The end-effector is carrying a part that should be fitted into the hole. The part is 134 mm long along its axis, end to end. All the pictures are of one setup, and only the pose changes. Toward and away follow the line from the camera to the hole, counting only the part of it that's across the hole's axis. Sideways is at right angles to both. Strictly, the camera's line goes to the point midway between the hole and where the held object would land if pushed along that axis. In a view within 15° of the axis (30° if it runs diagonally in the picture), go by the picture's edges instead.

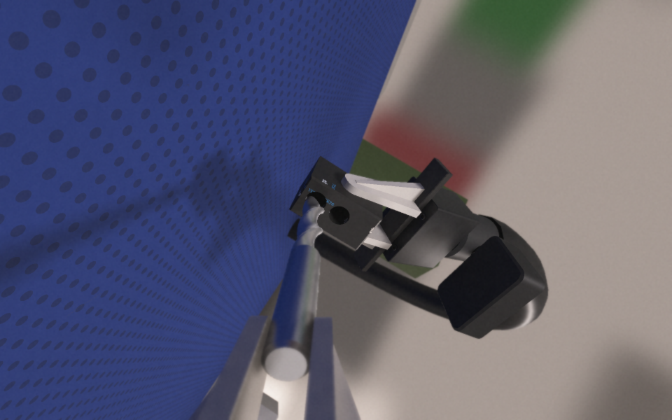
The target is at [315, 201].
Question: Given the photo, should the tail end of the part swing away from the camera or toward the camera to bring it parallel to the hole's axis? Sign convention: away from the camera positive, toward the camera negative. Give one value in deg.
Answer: +13
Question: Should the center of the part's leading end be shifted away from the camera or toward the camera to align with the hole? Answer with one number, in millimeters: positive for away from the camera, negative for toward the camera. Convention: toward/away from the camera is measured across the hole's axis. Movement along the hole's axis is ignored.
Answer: -2.2
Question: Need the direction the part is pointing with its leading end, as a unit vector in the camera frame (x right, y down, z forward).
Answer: [-0.01, -0.31, 0.95]
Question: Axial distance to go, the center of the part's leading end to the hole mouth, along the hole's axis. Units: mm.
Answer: 1.0 mm

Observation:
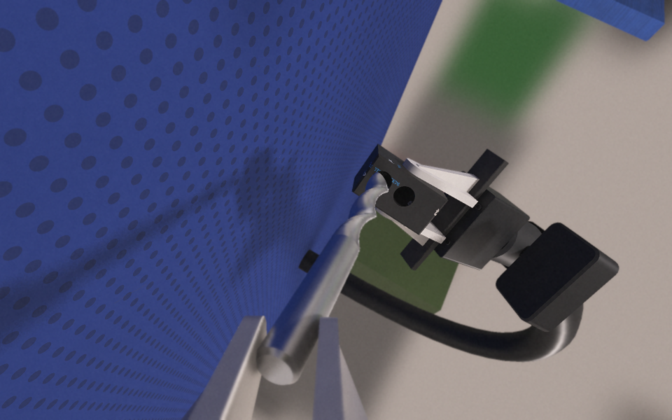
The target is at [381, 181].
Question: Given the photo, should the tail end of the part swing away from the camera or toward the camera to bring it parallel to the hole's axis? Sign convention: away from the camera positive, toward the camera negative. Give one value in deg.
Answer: -4
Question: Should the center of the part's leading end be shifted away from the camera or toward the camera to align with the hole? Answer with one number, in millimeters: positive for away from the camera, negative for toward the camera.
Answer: +2.4
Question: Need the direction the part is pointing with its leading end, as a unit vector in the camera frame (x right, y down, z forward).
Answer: [0.31, -0.42, 0.85]
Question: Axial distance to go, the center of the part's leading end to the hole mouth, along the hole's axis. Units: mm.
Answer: 9.2 mm

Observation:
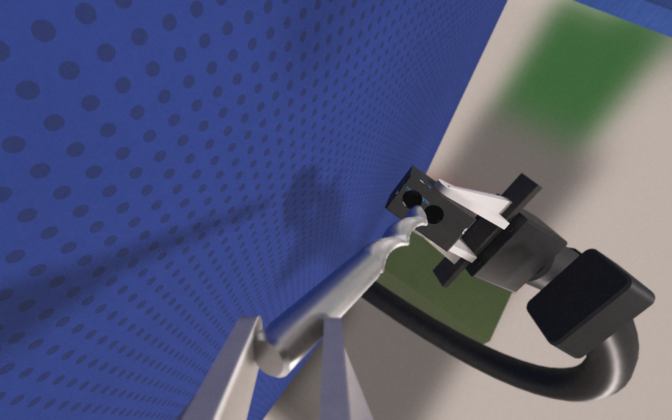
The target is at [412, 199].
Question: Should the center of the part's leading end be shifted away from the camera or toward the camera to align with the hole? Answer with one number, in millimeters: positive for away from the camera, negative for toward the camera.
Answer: -0.1
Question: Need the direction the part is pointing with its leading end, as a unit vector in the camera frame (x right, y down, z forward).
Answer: [0.49, -0.26, 0.83]
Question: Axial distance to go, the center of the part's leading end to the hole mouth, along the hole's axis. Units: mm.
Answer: 30.7 mm

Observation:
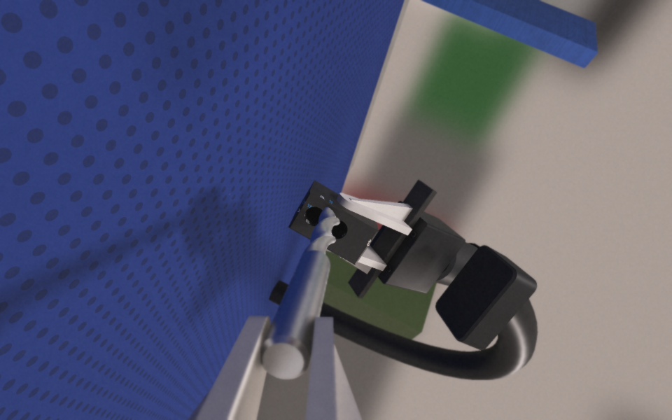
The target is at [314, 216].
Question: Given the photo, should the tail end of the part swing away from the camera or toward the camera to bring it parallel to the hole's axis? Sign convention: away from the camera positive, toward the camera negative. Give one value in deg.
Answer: +1
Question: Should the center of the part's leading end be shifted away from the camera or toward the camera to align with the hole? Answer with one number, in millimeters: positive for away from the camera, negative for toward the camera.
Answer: +4.9
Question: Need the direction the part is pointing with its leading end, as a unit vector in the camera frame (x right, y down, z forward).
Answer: [0.07, -0.25, 0.97]
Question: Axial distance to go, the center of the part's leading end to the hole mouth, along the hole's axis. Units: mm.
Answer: 7.4 mm

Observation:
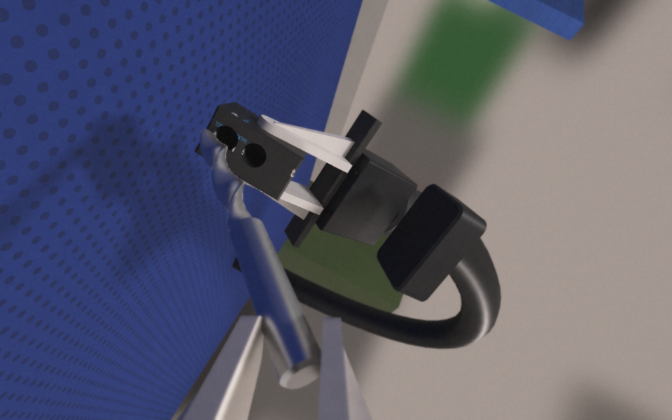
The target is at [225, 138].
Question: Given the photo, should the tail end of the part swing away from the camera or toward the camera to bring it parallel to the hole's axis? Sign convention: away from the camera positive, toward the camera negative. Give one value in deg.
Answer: +17
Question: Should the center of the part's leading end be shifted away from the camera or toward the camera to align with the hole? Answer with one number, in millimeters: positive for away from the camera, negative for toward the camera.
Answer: -6.1
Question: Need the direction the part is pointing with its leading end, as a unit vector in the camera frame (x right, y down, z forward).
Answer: [-0.43, -0.60, 0.67]
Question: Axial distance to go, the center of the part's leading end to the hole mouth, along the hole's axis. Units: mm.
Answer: 3.7 mm

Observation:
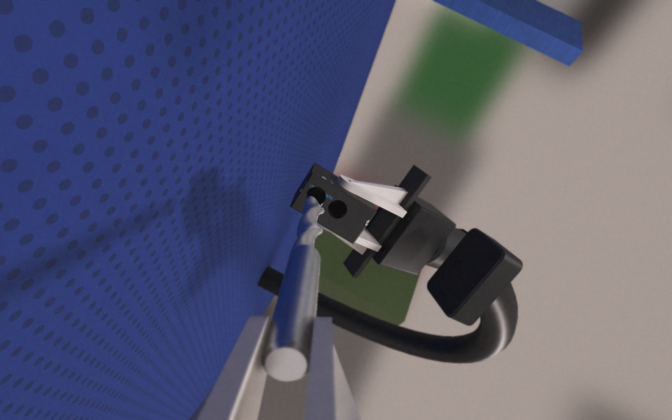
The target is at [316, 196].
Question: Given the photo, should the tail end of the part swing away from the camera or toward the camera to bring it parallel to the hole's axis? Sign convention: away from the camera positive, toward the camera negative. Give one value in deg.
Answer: 0
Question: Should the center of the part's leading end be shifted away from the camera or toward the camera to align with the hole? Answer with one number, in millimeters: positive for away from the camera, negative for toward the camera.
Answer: 0.0
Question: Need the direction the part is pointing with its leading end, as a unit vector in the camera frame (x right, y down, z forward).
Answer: [-0.01, -0.31, 0.95]
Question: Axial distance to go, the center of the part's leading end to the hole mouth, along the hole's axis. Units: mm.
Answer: 19.5 mm
